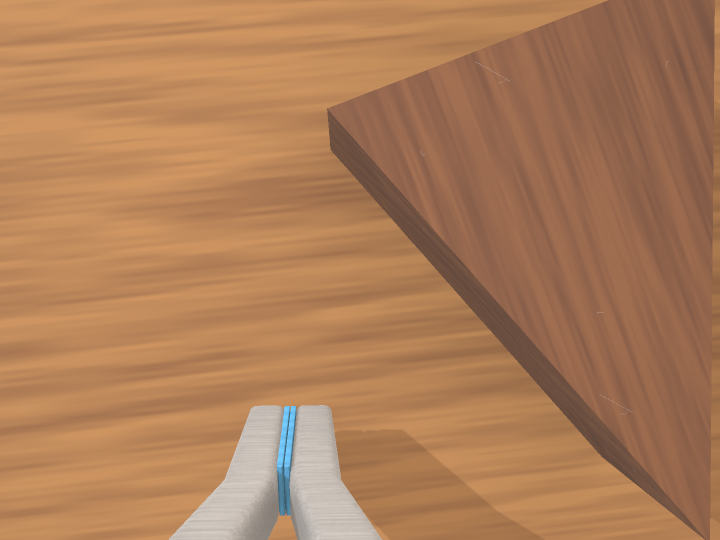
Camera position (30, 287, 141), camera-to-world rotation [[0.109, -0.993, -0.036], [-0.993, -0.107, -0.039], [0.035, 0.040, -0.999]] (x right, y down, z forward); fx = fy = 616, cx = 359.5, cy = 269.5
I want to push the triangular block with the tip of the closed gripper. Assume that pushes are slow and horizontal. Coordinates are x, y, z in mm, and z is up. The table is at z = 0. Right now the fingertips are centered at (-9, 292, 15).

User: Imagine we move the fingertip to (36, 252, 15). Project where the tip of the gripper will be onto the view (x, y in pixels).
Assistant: (509, 234)

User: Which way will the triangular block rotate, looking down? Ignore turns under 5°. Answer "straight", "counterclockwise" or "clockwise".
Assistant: straight

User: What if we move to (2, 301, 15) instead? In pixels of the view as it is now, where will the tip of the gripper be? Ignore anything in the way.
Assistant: (254, 371)

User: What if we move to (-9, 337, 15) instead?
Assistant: (72, 407)
